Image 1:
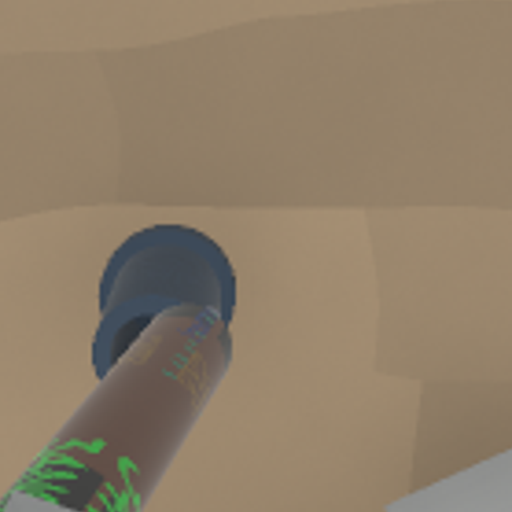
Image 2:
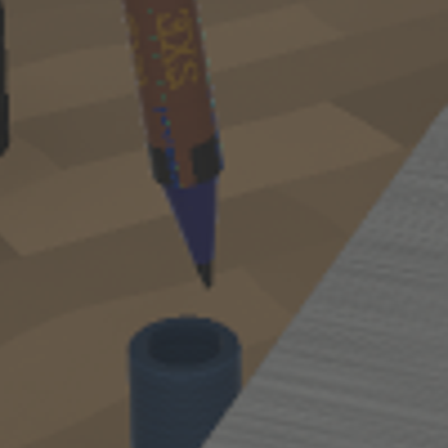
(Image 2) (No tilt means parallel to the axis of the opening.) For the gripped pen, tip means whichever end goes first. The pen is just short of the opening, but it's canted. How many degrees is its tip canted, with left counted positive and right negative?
-7°

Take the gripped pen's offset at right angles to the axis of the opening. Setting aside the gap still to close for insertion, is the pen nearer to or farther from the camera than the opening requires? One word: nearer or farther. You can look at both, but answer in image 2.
farther

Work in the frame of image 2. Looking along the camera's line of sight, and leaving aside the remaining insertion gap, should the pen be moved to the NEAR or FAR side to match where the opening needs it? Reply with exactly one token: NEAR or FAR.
NEAR

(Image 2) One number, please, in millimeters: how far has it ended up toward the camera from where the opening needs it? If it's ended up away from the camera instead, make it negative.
-9.9 mm

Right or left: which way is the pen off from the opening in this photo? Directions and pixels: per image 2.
It's off to the right.
